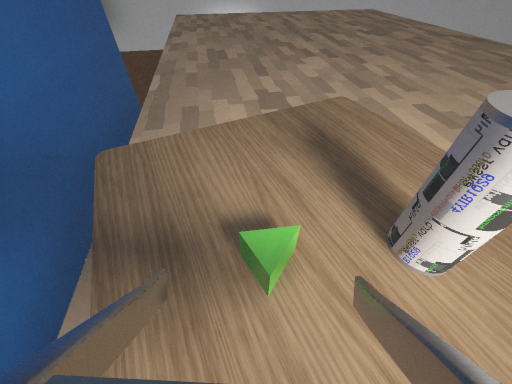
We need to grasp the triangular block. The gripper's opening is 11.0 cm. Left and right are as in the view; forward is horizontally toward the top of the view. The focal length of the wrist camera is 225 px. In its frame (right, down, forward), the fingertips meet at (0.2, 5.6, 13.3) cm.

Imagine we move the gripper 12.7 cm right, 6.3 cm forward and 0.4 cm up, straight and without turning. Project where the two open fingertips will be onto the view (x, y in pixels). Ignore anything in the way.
(350, 201) and (495, 205)

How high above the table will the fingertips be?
5.6 cm

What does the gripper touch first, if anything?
The can
